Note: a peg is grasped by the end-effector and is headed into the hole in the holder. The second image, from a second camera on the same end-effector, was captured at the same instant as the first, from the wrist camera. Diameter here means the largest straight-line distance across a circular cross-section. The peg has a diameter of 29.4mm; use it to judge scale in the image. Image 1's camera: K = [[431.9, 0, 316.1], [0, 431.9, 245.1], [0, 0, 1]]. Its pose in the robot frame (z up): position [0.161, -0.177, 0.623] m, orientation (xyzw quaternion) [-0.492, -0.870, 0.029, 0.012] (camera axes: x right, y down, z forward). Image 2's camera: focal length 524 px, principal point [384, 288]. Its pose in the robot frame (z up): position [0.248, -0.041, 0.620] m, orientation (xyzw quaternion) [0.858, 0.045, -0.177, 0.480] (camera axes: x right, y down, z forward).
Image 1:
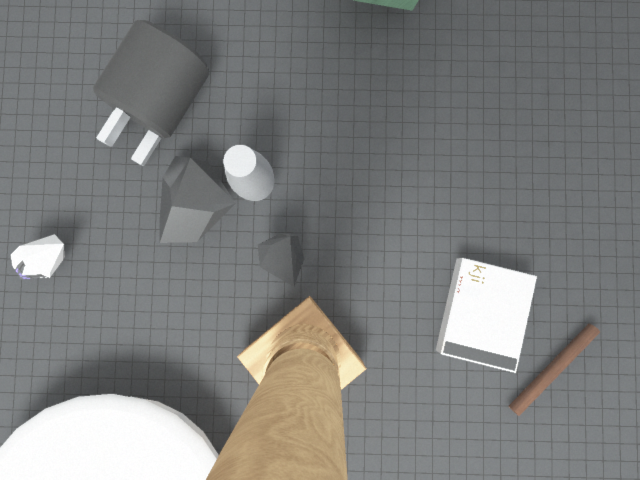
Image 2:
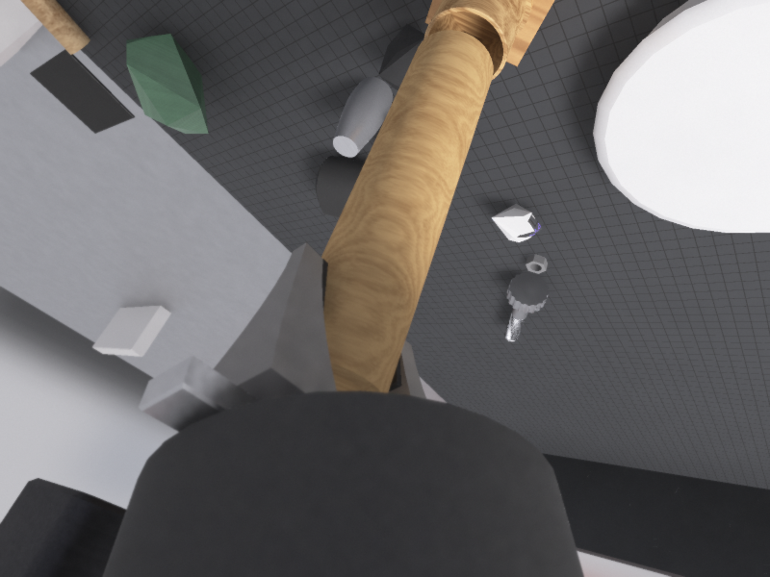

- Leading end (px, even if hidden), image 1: [302, 386]
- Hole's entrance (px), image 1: [300, 379]
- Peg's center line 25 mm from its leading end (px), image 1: [297, 408]
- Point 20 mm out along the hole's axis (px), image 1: [298, 392]
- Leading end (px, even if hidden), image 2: [454, 65]
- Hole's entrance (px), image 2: [464, 50]
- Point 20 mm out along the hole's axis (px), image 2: [449, 82]
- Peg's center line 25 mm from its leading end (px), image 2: [436, 109]
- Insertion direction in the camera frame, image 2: [0.35, -0.81, 0.48]
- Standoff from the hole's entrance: 11.1 mm
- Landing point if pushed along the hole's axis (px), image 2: [462, 47]
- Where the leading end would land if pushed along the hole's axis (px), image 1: [303, 378]
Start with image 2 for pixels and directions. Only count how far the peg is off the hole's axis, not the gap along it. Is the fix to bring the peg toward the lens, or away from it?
Away from the lens, 0.6 mm.
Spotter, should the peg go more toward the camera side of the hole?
No
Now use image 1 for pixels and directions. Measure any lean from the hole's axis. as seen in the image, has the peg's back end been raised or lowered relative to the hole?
it's been lowered.
